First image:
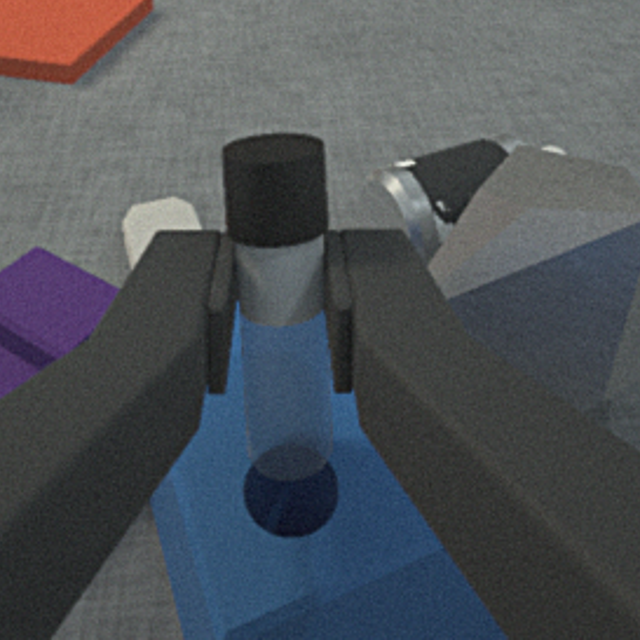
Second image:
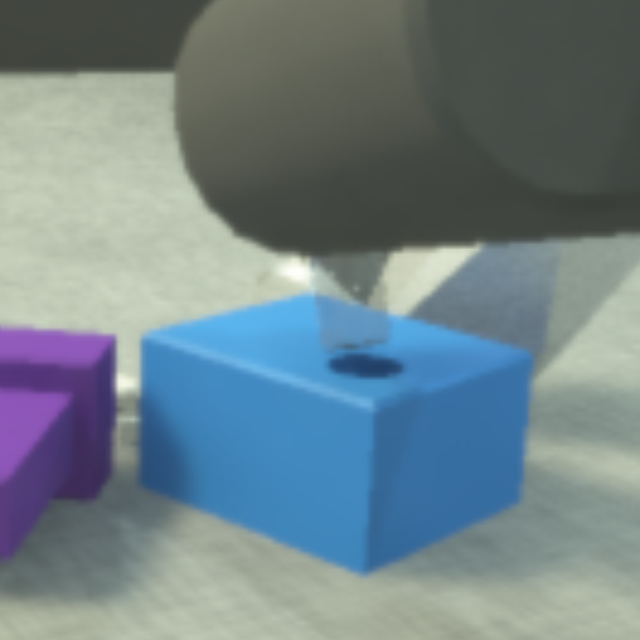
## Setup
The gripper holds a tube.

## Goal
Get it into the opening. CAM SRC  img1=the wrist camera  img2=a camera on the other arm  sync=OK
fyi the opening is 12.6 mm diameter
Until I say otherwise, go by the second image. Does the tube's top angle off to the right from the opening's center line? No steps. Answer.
No
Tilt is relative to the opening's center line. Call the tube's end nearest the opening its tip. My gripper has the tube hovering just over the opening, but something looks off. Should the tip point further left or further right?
Further left.
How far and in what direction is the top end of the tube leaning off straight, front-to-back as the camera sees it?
12.4° away from the camera
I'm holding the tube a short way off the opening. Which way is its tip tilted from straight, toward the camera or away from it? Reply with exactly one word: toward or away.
toward
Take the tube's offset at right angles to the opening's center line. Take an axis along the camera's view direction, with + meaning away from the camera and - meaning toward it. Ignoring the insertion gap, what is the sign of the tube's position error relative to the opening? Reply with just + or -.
+
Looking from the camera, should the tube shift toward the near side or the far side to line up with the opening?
Near side
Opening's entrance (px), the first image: (291, 488)
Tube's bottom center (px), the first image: (290, 452)
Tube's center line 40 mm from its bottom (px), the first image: (273, 153)
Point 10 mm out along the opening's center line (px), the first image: (291, 429)
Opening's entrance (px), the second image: (365, 365)
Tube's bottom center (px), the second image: (357, 345)
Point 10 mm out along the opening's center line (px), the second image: (368, 305)
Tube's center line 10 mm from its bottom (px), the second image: (349, 284)
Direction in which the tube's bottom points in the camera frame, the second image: [0.13, 0.99, 0.02]
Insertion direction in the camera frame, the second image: [-0.06, 0.97, 0.23]
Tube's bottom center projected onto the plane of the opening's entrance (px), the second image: (356, 360)
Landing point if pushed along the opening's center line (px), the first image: (290, 467)
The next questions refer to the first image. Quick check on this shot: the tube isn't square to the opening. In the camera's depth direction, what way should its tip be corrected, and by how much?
Away from the camera, 16.1°
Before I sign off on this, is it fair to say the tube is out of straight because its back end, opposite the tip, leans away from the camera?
Yes
